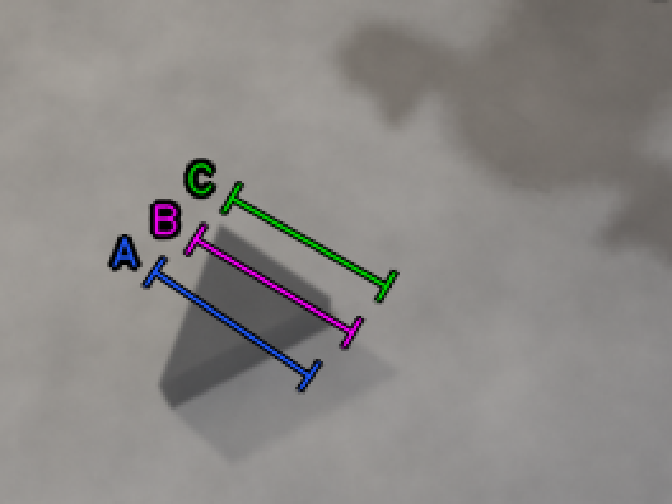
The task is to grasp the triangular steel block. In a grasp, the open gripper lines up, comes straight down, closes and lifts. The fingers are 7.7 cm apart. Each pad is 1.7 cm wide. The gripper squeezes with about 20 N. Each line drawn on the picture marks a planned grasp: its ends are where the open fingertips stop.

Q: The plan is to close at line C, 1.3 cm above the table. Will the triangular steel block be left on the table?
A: Yes.
